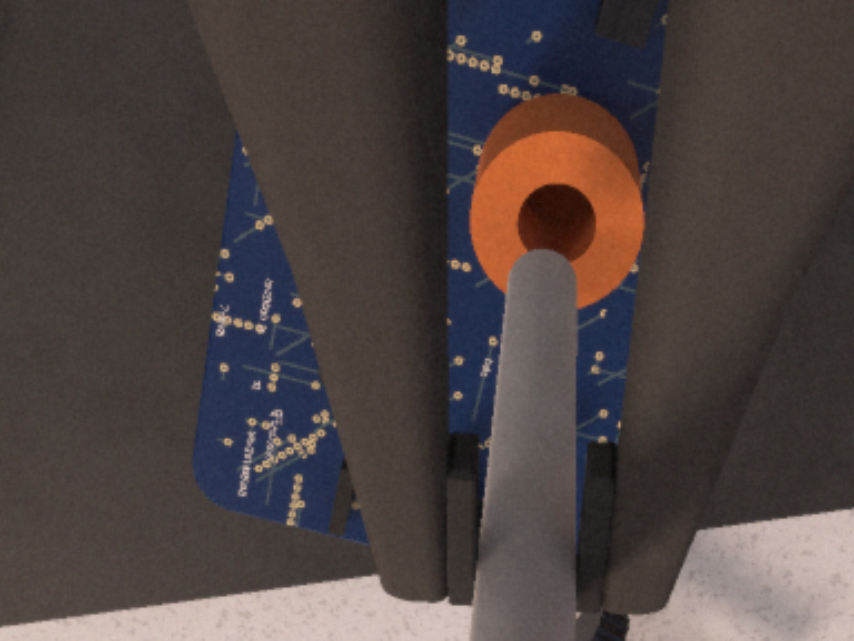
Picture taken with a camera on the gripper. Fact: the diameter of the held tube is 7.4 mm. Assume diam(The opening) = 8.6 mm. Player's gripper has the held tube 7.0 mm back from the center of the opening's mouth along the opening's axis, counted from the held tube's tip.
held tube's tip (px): (542, 284)
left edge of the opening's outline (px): (517, 222)
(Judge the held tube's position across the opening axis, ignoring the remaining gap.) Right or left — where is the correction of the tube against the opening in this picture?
Right
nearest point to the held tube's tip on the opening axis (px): (556, 245)
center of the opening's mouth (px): (556, 224)
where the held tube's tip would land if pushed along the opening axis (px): (543, 262)
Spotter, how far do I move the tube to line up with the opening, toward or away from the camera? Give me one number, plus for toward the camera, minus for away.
+4.2 mm
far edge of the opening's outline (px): (554, 264)
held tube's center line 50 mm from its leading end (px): (530, 494)
